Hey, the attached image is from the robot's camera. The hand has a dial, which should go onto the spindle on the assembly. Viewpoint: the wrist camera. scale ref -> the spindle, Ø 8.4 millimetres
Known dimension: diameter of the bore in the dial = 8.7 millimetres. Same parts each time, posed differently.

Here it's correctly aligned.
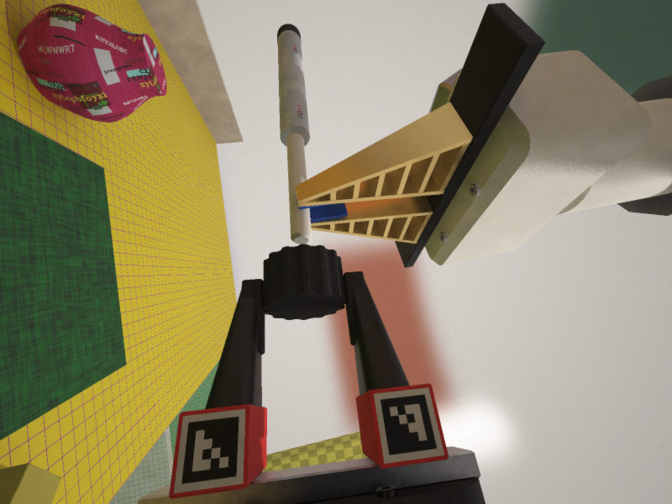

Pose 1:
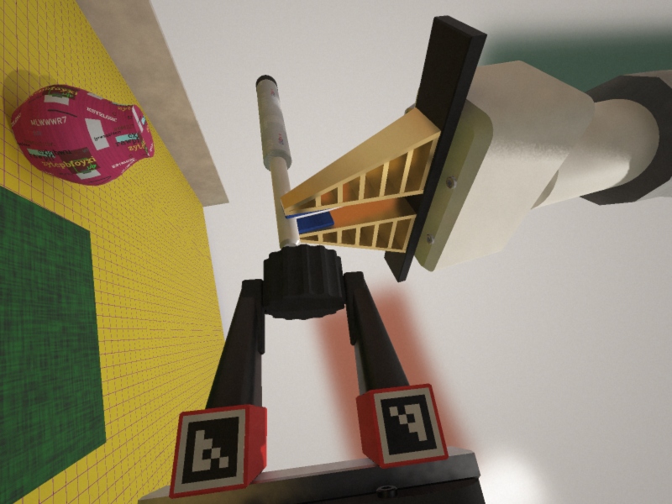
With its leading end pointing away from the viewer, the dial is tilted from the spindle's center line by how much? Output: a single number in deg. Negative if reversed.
-10.4

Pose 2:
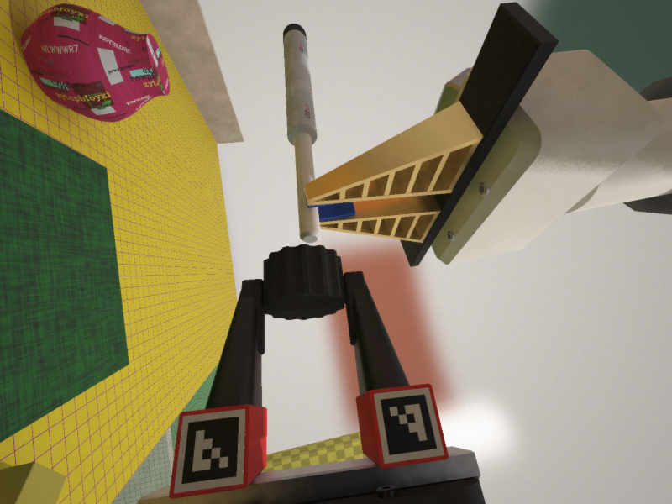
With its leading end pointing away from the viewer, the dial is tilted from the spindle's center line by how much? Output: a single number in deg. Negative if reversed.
0.0

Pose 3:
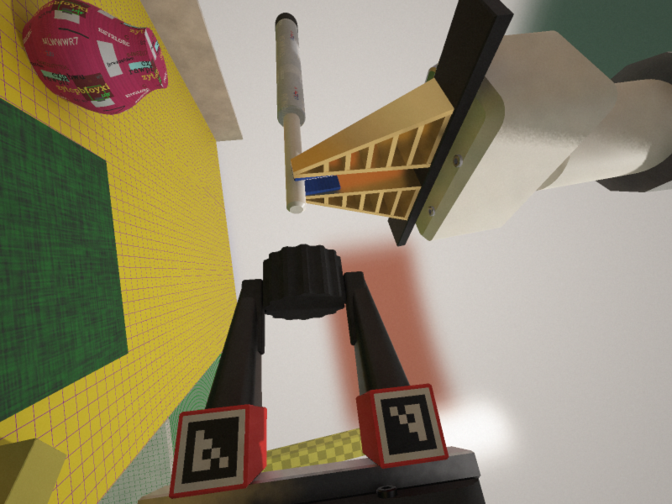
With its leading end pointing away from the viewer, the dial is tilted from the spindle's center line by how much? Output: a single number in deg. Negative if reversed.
0.0

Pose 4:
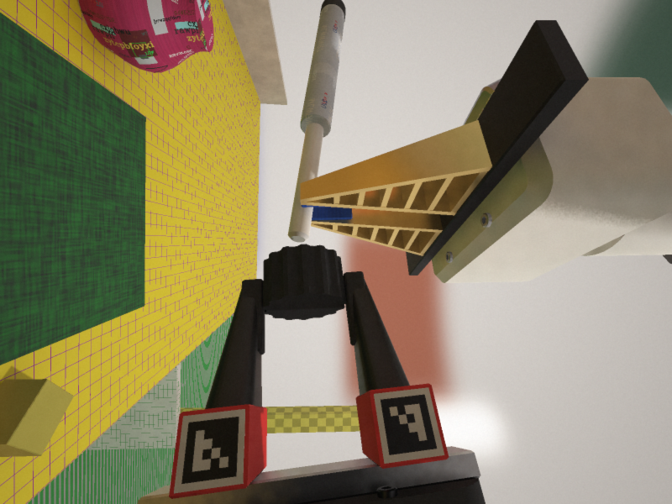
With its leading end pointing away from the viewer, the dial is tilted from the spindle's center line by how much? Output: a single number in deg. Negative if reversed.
6.6

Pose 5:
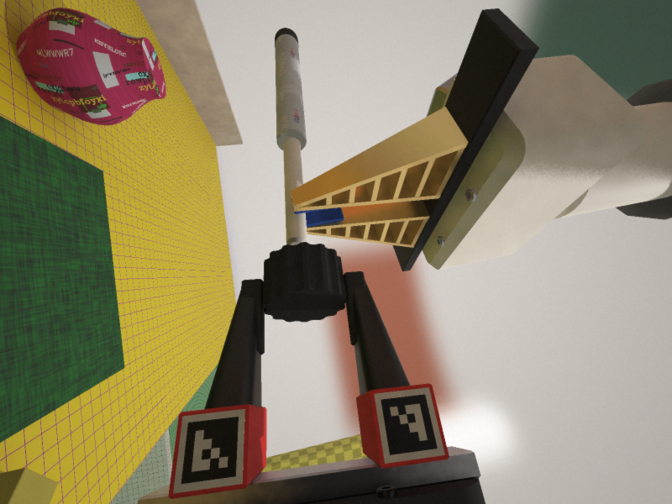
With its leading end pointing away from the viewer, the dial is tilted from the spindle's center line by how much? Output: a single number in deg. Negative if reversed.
4.0

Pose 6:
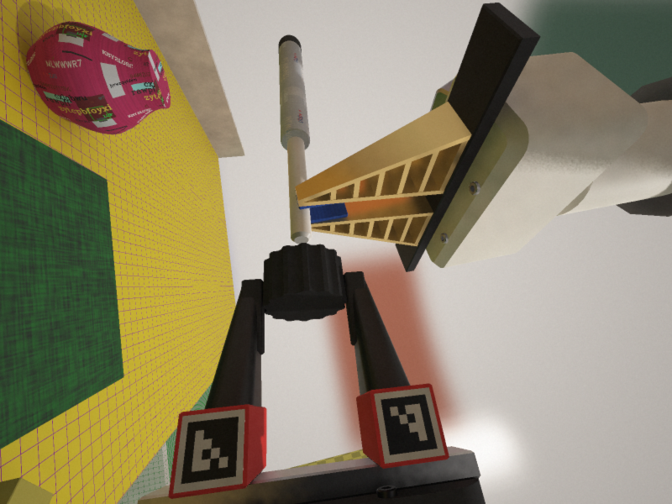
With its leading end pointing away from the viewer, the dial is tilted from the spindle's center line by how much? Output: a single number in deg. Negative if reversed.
0.0

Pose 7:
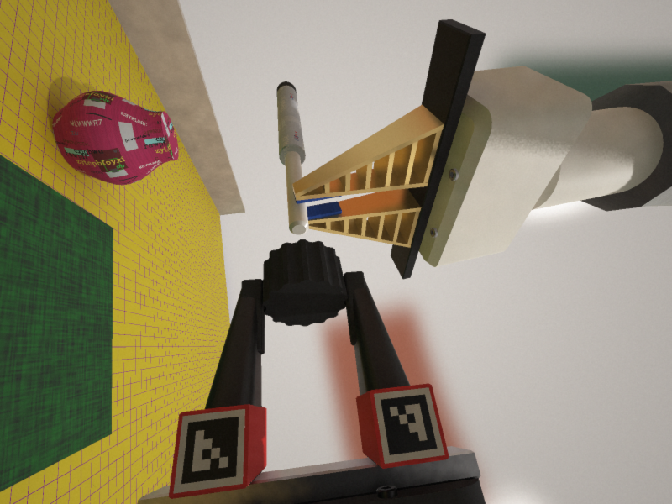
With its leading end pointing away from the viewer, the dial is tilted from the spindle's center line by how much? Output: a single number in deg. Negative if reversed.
0.0
